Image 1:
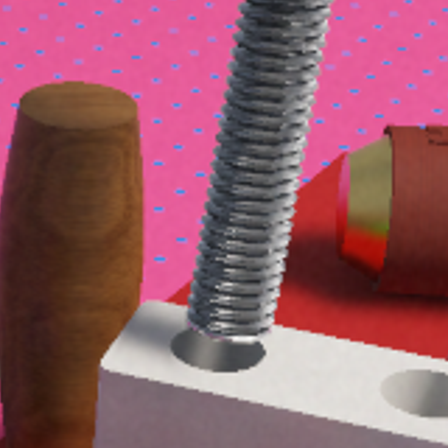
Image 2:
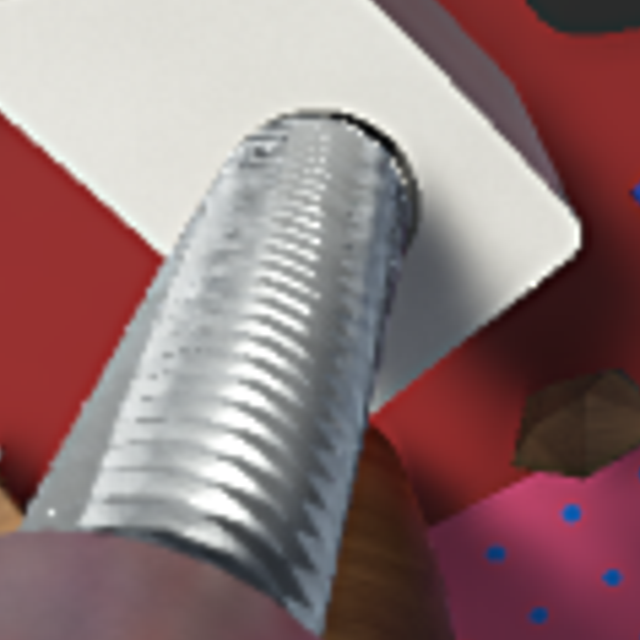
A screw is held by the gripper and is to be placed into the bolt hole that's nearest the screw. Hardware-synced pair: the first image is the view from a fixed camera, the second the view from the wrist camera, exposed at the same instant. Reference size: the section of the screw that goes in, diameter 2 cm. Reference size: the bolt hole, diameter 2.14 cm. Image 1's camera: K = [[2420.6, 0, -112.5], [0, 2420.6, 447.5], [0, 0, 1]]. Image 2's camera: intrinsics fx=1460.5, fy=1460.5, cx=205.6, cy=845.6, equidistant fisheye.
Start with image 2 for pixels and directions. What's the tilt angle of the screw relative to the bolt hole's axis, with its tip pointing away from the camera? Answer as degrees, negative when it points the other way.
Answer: -3

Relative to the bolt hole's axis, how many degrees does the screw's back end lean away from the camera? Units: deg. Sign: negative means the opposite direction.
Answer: 3

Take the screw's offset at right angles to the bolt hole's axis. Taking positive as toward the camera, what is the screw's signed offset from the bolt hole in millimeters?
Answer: +2 mm

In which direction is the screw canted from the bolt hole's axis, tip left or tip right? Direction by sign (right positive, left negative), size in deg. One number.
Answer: 6

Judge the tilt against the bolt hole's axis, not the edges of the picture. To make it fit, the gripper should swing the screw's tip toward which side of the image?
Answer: Left

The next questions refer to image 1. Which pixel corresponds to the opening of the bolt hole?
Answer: [217, 348]

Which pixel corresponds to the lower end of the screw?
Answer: [228, 326]

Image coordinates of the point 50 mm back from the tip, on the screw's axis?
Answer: [266, 113]

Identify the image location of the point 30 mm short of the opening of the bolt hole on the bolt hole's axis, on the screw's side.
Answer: [230, 229]

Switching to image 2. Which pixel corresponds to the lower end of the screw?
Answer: [313, 202]

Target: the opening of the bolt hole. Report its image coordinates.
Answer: [319, 205]

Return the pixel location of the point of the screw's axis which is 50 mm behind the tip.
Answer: [228, 427]

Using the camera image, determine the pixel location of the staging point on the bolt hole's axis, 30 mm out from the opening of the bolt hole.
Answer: [314, 303]

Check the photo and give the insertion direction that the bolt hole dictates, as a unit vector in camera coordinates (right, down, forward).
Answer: [0.08, -0.67, 0.73]

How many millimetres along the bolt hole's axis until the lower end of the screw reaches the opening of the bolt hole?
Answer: 7 mm

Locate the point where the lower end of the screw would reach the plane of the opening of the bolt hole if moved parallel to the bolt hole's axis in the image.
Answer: [314, 183]

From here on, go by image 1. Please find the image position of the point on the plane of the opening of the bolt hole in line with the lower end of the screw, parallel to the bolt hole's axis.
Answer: [225, 353]
